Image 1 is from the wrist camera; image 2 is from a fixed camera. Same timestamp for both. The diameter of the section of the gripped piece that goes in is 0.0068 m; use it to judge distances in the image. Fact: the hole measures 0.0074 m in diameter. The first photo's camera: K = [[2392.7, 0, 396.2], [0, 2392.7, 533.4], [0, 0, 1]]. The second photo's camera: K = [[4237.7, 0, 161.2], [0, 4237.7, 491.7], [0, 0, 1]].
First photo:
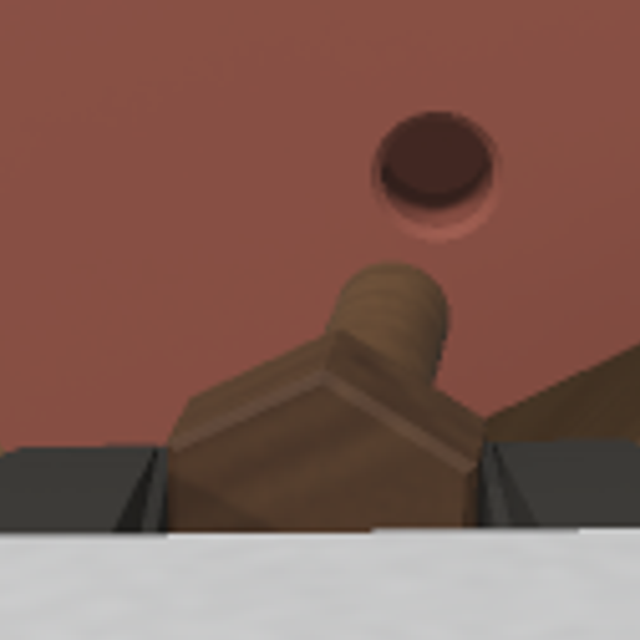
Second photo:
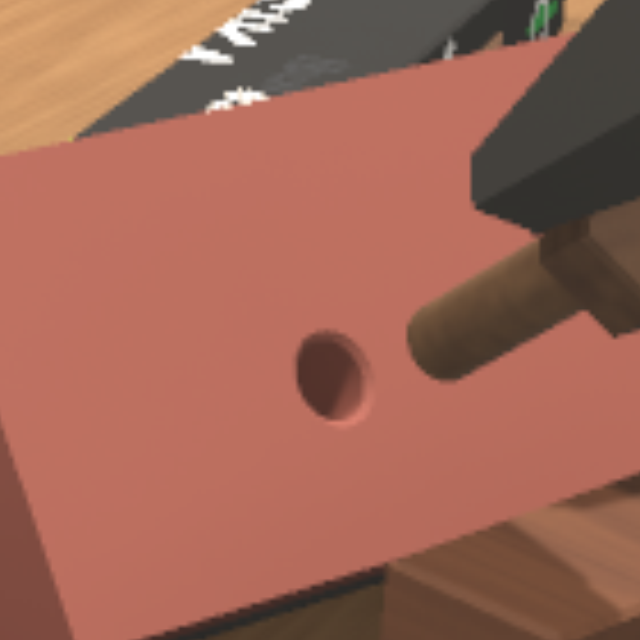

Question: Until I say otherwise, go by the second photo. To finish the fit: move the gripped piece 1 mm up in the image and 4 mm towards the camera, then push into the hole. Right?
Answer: No. That move goes the wrong way. Swing the gripped piece's rear end 4 degrees down in the image and 5 degrees away from the camera, pivoting on its tip. Shift the gripped piece 1 mm up in the image and 4 mm away from the camera. Then push it straight in.
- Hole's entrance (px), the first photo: [437, 176]
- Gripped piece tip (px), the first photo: [392, 316]
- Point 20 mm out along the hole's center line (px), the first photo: [441, 272]
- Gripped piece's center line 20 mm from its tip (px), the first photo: [350, 441]
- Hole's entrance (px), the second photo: [334, 378]
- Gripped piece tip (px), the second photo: [441, 342]
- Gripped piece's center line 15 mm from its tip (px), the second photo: [541, 285]
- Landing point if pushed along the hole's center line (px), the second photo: [306, 402]
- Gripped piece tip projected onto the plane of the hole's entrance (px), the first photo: [394, 221]

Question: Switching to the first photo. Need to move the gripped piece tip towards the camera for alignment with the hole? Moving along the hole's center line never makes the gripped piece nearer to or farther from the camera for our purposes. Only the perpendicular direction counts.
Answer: Yes

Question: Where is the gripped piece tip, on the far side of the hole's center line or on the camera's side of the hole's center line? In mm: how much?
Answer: 3 mm to the far side
